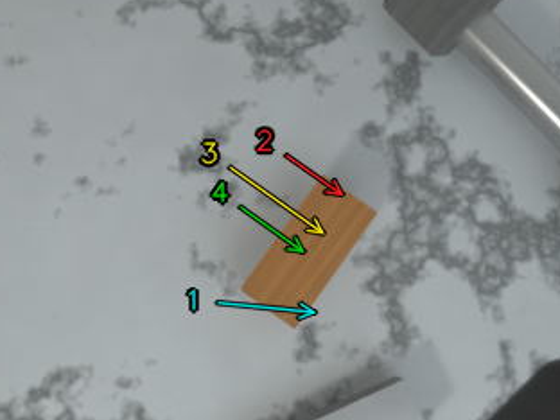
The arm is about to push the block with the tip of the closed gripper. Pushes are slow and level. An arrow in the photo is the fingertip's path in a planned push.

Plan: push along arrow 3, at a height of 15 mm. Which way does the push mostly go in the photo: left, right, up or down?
right

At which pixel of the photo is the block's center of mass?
[307, 253]

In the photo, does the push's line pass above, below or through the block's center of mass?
Above it

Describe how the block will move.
It slides, and turns clockwise by about 35° (seen from above).
